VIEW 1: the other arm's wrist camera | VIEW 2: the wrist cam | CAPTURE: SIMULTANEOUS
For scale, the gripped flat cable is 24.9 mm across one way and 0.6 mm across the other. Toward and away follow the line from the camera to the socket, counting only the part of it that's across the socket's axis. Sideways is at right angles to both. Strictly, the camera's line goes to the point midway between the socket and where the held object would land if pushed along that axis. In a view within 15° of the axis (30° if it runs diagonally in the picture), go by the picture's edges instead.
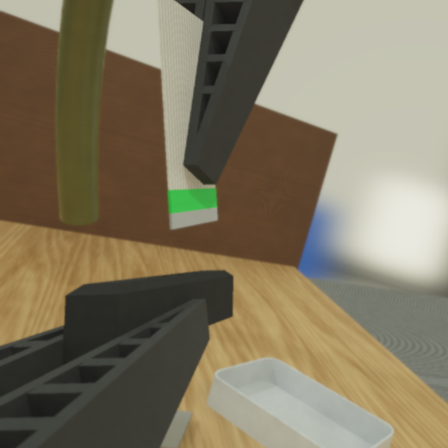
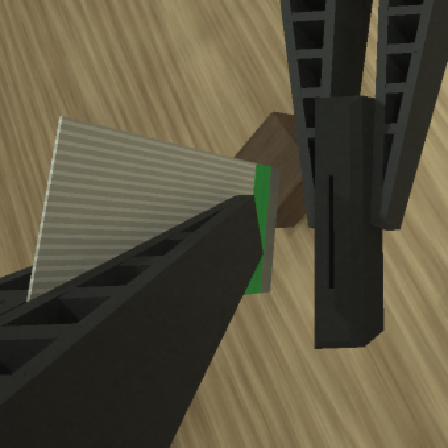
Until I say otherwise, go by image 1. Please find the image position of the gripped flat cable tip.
(196, 224)

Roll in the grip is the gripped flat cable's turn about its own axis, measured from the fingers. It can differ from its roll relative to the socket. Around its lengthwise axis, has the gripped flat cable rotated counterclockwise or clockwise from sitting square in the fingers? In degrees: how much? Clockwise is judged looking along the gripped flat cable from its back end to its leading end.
0°

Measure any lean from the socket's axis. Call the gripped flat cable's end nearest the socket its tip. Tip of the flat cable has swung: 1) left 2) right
2

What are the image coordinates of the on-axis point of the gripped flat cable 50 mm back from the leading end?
(186, 43)

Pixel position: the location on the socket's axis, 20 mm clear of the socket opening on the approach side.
(179, 204)

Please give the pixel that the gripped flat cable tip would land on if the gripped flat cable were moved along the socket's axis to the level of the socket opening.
(195, 274)

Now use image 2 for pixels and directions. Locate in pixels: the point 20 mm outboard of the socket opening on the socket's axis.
(290, 244)

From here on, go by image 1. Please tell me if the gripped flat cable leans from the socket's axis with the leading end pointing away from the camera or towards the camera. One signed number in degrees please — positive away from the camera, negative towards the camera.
8

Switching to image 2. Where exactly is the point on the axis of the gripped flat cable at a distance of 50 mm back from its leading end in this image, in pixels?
(98, 217)

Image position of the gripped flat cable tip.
(274, 229)

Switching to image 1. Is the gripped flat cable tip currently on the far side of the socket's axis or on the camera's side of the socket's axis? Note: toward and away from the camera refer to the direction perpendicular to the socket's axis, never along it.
camera's side

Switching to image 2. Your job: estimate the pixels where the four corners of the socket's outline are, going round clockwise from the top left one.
(328, 176), (333, 176), (333, 288), (328, 288)

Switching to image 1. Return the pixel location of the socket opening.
(177, 274)

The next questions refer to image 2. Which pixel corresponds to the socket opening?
(331, 231)

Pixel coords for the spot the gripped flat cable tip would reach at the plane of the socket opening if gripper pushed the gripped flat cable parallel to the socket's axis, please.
(303, 221)

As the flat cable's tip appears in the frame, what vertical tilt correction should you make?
Tip tilted up
